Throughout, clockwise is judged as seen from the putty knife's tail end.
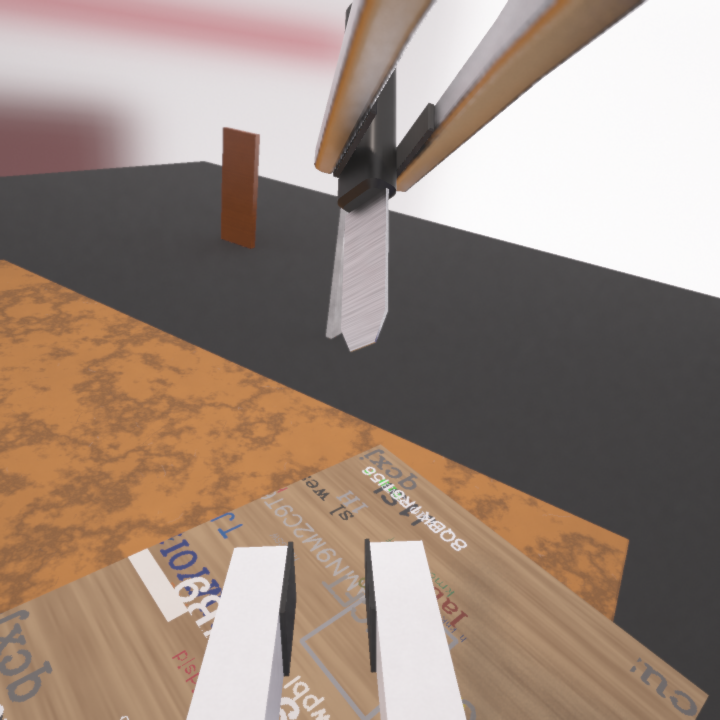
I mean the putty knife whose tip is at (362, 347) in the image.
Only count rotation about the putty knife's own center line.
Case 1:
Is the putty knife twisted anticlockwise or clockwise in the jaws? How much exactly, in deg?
Anticlockwise, 19.3°
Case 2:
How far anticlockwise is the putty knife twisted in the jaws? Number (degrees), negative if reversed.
19.3
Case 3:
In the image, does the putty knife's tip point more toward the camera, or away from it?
Toward
